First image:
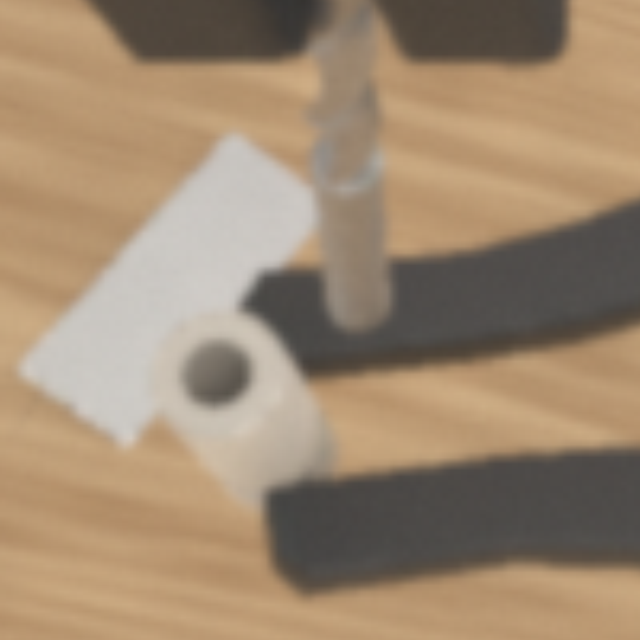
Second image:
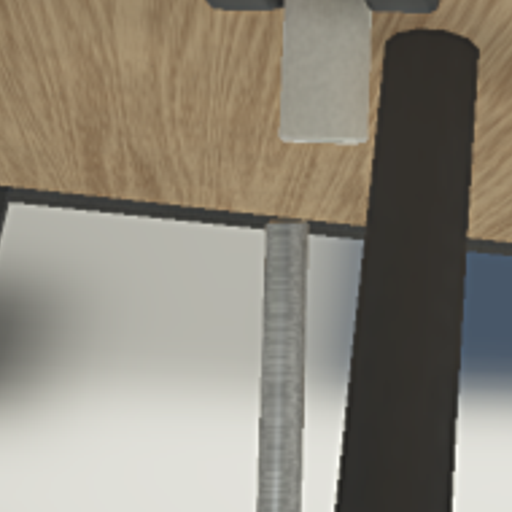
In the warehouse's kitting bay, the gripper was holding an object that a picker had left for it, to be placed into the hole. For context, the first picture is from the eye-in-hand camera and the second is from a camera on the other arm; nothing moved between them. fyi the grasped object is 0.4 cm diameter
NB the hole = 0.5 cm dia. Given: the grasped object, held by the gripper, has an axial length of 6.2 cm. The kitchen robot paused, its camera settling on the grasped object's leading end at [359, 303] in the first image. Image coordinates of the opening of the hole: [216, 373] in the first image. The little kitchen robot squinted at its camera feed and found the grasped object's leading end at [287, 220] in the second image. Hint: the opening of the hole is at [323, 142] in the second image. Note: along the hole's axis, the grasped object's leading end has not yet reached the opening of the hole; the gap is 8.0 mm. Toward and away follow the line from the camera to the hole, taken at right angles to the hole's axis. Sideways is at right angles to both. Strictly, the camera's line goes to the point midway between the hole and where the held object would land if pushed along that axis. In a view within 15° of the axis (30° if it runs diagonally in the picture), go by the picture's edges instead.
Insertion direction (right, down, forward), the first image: [-0.07, 0.30, 0.95]
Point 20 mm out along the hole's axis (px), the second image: [317, 329]
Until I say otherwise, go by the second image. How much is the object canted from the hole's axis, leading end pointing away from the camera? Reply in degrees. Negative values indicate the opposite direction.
7
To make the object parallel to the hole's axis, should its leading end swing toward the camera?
Yes
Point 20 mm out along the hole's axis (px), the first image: [148, 282]
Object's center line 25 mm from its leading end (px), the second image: [279, 495]
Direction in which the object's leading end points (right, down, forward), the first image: [-0.19, 0.28, 0.94]
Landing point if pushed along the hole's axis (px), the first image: [376, 338]
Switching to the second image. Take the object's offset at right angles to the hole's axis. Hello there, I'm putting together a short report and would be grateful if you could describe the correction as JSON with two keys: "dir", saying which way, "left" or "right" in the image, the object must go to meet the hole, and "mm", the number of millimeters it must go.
{"dir": "right", "mm": 3}
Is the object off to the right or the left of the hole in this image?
The left
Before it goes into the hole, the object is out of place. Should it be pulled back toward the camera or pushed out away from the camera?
Pushed out
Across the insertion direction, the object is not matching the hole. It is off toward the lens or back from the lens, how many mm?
Toward the lens, 11 mm.
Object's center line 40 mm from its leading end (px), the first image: [338, 74]
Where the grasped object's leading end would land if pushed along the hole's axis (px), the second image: [290, 137]
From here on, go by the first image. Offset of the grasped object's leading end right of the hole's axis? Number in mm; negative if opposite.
10
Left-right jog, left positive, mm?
10 mm
